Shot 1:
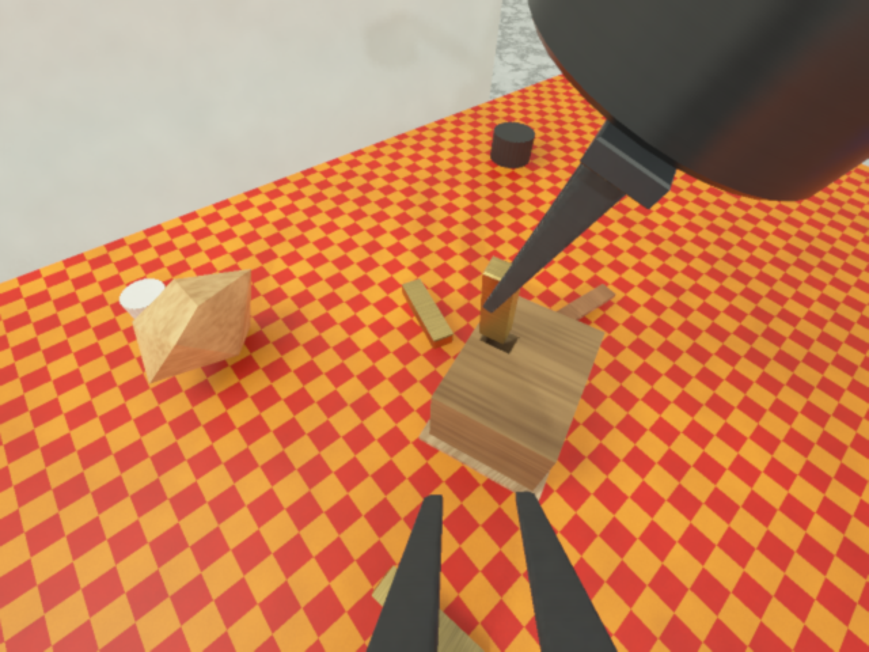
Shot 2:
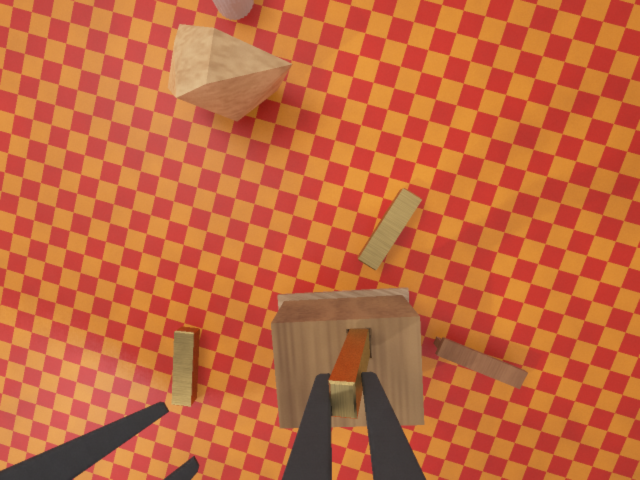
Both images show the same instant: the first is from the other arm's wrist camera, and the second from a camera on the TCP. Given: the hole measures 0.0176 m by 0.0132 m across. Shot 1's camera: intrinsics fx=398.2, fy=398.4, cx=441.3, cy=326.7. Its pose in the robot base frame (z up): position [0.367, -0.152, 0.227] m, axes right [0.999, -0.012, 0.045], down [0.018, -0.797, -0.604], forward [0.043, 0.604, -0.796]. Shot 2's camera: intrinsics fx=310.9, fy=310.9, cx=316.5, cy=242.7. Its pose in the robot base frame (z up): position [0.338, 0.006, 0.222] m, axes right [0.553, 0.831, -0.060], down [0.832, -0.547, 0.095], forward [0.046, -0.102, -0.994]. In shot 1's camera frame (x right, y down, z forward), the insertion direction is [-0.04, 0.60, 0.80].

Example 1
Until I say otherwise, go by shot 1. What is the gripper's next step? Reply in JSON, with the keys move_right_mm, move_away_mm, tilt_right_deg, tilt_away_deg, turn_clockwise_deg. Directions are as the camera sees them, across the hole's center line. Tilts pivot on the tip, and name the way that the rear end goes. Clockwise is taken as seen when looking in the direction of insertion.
{"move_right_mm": 3.3, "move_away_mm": -0.9, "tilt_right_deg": 3, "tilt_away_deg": 11, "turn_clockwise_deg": 0}
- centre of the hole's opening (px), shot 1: [499, 338]
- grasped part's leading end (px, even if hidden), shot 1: [495, 331]
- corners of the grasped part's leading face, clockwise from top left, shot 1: [487, 320], [509, 330], [502, 343], [480, 333]
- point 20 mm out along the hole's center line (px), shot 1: [505, 315]
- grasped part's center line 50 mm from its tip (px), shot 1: [502, 279]
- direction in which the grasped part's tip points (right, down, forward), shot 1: [0.06, 0.46, 0.88]
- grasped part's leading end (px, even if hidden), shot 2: [360, 340]
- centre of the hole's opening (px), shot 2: [359, 344]
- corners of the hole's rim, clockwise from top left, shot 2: [347, 329], [370, 328], [372, 358], [349, 359]
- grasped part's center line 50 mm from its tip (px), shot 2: [345, 390]
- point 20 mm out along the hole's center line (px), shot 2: [362, 360]
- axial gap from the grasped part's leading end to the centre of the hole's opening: 0.33 cm
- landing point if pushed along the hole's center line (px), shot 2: [359, 338]
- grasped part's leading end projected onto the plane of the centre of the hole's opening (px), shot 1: [494, 335]
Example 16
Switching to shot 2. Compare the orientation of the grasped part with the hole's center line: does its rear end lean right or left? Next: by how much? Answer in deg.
left, 11 deg
